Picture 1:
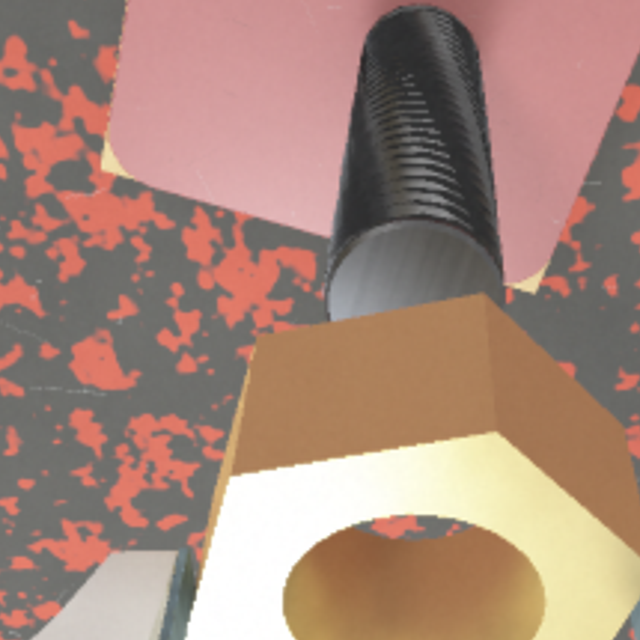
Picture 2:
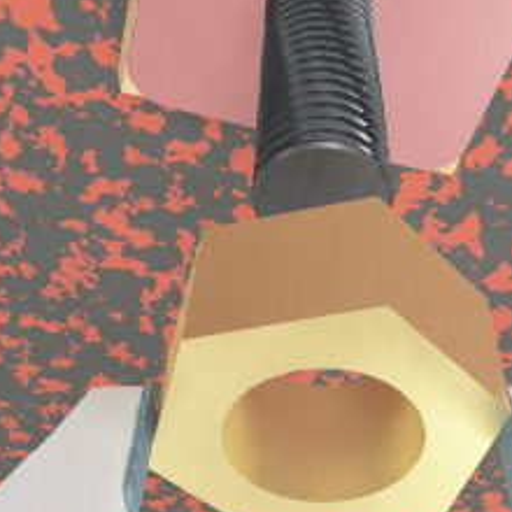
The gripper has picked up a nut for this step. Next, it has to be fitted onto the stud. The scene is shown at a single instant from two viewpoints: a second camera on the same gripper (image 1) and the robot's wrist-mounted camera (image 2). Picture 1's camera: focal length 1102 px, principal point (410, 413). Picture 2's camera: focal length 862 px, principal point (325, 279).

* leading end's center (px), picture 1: (413, 459)
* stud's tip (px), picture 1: (414, 305)
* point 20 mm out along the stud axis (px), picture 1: (412, 395)
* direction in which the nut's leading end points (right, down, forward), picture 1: [0.00, -0.63, 0.77]
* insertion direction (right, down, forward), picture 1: [0.01, -0.58, 0.81]
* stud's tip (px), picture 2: (322, 203)
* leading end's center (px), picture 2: (323, 324)
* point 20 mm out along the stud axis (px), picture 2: (324, 288)
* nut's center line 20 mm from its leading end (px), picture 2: (323, 437)
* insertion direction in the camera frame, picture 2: [-0.01, -0.69, 0.73]
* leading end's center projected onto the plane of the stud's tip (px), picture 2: (321, 193)
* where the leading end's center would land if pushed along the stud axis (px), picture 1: (415, 319)
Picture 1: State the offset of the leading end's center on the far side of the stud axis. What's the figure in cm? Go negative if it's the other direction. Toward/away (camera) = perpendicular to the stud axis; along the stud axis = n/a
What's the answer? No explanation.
0.20
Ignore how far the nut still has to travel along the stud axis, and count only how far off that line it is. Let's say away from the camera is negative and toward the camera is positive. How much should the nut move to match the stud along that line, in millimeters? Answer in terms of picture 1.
+2.0 mm
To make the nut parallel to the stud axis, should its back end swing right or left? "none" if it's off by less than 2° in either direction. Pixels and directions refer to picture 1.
none
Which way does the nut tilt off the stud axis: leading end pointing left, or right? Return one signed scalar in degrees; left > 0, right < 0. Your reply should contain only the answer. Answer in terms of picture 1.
1
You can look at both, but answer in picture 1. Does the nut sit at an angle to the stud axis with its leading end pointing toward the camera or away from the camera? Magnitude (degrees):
toward, 4°
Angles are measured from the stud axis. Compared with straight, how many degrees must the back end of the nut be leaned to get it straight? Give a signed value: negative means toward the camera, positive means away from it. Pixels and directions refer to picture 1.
-4°
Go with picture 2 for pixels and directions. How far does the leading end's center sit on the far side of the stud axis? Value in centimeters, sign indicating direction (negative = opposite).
-0.20
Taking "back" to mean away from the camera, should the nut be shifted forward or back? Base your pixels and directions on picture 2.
back
